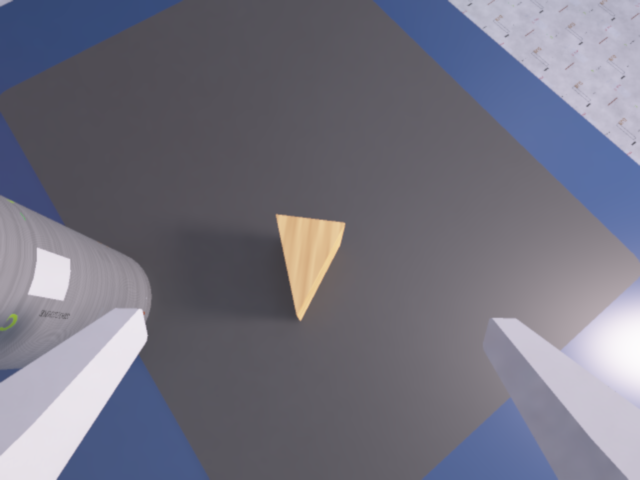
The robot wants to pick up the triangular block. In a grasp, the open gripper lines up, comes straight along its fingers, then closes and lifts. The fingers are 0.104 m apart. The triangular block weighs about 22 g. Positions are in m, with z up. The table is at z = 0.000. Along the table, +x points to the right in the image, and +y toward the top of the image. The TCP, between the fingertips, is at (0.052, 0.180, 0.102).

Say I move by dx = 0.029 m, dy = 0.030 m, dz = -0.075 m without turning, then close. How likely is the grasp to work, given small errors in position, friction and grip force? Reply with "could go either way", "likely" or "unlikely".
likely

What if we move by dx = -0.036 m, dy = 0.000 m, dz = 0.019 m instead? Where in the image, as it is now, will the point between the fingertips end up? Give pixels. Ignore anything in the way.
(171, 321)

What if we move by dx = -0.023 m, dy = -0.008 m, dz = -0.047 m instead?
(260, 351)
